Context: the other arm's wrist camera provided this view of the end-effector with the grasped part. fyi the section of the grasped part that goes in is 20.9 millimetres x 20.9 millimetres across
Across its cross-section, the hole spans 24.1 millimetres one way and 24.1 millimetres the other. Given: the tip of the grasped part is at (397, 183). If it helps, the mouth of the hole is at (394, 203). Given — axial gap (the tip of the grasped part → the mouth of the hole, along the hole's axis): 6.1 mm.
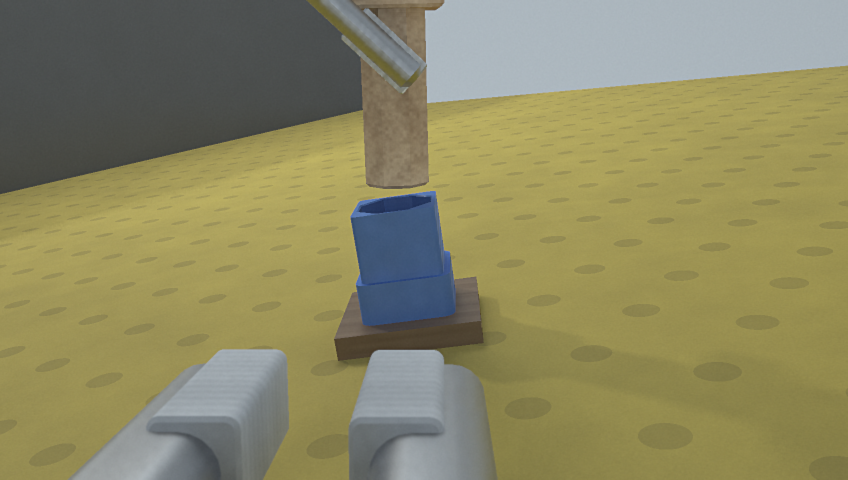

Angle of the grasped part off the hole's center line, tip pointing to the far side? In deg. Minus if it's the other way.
0.6
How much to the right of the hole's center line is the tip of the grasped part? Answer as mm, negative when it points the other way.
2.0
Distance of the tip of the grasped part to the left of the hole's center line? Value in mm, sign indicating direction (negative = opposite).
-2.0
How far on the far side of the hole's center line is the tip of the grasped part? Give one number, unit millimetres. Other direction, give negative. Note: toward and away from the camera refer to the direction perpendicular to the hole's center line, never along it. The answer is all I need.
2.6
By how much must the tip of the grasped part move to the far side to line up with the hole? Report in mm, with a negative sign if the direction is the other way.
-2.6
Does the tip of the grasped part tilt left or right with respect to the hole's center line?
left
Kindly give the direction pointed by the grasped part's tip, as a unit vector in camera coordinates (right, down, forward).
[0.02, 0.97, 0.25]
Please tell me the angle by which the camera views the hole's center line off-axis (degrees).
78.9
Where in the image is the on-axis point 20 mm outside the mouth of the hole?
(385, 144)
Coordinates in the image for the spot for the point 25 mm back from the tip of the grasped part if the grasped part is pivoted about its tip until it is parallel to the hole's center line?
(385, 109)
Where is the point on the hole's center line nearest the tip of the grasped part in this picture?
(391, 186)
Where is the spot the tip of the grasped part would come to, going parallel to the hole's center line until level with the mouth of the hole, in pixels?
(400, 201)
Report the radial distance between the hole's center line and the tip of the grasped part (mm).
3.3
